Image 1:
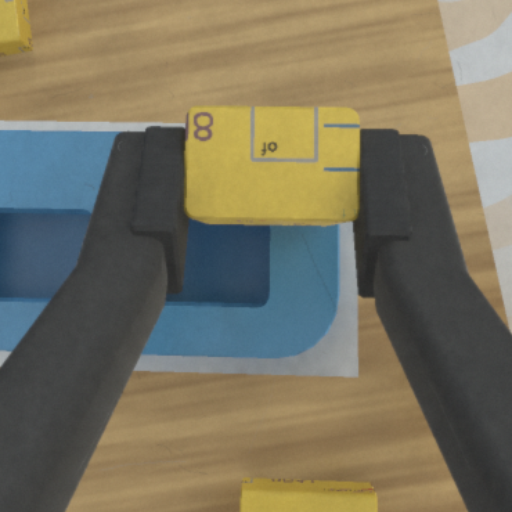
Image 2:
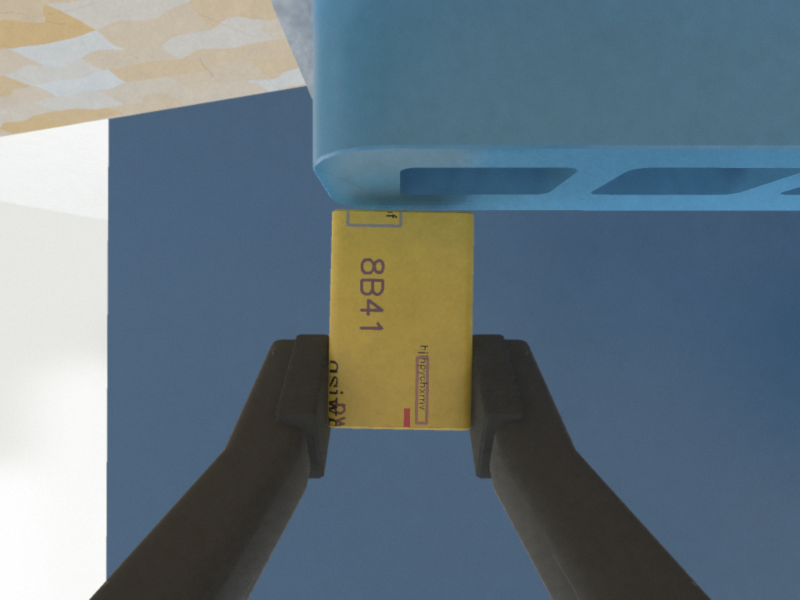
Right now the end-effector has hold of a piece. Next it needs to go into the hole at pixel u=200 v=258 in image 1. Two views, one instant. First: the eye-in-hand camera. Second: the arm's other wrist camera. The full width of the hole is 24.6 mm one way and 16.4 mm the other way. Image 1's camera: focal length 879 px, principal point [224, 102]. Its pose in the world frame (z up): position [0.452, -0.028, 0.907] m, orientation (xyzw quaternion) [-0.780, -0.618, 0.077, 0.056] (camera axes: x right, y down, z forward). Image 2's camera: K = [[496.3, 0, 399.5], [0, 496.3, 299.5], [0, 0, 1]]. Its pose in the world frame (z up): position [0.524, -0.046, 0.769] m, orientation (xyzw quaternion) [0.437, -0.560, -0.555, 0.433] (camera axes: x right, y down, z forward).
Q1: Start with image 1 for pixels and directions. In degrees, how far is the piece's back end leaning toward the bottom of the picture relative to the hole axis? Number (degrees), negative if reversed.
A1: +2

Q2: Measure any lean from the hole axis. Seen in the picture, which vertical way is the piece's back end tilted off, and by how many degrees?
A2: Down, 2°

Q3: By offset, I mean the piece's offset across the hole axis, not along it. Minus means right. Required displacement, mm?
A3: 12.0 mm

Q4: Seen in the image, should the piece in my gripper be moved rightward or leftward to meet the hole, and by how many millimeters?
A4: Leftward, 12.0 mm

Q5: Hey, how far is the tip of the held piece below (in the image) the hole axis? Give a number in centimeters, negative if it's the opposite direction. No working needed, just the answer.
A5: -1.34

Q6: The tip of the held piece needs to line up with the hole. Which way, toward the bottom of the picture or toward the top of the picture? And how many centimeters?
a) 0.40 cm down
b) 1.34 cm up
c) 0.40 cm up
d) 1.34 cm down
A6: d

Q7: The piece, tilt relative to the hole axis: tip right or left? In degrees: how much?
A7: Left, 1°
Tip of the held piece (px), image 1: [267, 180]
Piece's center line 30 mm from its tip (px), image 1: [271, 166]
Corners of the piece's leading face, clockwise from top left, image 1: [201, 135], [335, 137], [335, 226], [199, 223]
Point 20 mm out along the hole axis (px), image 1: [189, 257]
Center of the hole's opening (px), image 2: [481, 182]
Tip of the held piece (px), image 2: [403, 219]
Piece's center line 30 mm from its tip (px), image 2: [399, 388]
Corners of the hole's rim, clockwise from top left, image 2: [400, 167], [582, 167], [546, 194], [399, 194]
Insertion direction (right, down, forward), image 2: [0.00, -1.00, 0.01]
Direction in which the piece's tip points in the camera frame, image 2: [0.02, -1.00, 0.04]
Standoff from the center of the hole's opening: 0.32 cm
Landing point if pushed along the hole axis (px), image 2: [403, 201]
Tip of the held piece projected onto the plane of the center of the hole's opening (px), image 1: [267, 182]

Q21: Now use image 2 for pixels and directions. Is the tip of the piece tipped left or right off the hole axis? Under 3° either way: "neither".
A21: neither

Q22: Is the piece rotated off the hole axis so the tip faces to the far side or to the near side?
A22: Far side

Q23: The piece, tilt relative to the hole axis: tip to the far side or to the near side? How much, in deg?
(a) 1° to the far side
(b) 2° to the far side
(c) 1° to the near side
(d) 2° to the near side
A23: b
